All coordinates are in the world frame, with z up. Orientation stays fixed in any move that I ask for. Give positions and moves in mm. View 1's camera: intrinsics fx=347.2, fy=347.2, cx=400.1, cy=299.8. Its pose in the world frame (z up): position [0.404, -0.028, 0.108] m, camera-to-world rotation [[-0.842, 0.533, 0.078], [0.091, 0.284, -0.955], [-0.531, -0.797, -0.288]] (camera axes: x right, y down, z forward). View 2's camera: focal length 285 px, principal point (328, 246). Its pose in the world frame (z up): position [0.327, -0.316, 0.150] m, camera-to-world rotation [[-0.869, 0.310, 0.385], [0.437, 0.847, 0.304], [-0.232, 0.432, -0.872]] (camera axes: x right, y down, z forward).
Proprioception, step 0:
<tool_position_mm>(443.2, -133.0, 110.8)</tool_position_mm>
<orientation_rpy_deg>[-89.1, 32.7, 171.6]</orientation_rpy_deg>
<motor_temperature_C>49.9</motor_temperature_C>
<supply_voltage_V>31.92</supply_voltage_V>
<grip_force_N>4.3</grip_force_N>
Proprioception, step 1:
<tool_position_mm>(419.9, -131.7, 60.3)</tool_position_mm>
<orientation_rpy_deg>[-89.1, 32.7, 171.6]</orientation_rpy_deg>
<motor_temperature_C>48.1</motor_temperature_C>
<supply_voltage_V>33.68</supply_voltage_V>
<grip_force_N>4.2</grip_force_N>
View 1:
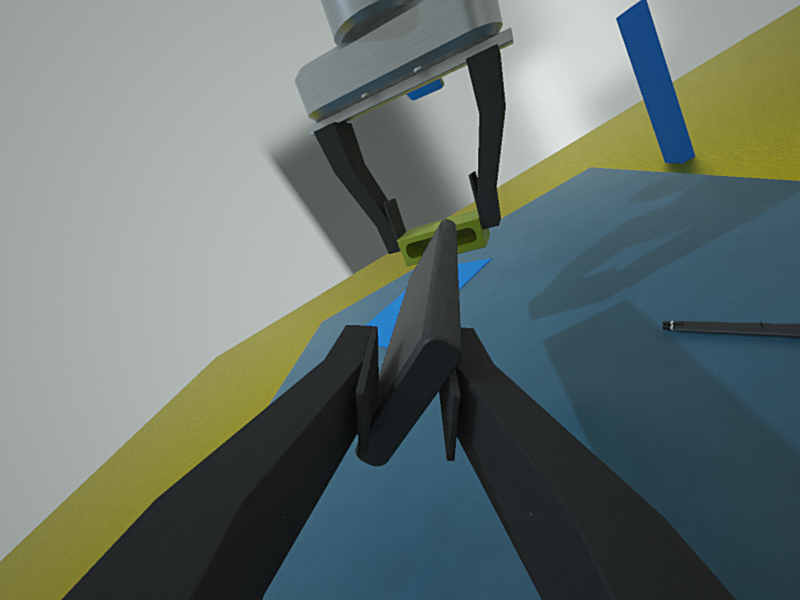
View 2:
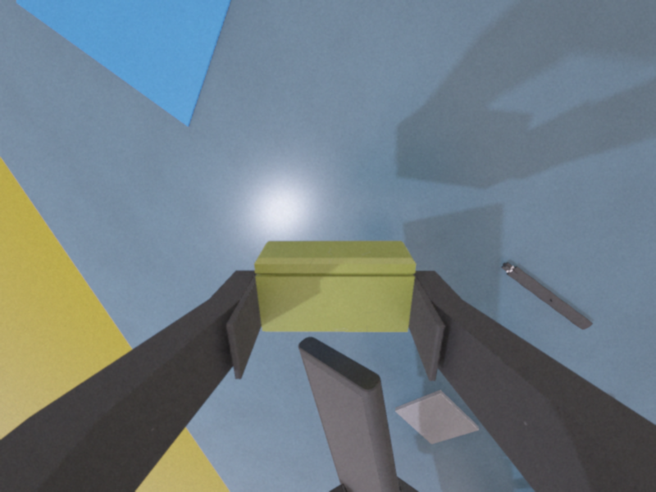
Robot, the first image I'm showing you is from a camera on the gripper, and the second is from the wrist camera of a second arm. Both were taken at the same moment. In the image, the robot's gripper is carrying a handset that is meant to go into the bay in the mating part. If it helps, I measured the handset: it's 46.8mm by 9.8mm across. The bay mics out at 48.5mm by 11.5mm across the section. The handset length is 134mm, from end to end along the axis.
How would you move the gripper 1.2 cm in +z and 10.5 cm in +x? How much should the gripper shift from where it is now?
(105.0, 0.0, 12.0)

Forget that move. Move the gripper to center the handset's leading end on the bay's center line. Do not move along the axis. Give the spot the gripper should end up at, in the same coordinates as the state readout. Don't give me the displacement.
(420.1, -131.8, 59.9)

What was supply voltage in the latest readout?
33.68 V
